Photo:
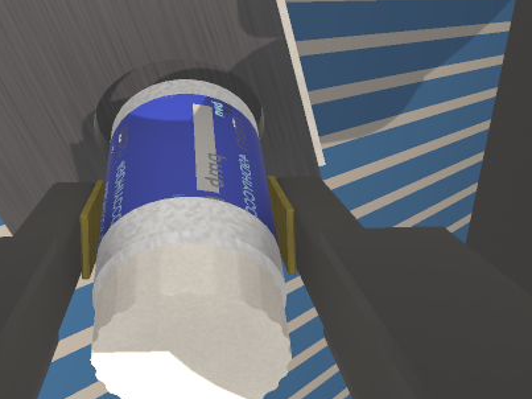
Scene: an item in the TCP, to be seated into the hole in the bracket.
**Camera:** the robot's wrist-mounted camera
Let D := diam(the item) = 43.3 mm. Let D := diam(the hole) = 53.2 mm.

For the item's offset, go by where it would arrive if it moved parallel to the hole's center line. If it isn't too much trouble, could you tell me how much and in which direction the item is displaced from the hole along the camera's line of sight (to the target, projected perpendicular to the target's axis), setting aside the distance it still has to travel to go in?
4.7 mm toward the camera

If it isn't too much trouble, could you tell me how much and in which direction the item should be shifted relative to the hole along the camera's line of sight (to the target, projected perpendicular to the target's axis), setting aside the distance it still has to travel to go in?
4.7 mm away from the camera

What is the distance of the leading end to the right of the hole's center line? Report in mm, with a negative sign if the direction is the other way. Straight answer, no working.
1.6

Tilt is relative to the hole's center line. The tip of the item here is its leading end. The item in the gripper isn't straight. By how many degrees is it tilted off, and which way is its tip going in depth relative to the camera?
3.5°, tip away from the camera

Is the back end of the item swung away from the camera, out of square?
No

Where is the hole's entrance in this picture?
(178, 127)

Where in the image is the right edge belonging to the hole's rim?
(264, 125)

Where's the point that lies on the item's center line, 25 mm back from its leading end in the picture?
(186, 196)

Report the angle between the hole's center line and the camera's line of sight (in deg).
42.6

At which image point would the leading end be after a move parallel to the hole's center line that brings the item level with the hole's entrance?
(183, 116)

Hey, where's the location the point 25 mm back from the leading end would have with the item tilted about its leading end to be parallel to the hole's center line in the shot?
(186, 201)

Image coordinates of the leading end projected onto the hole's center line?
(179, 147)
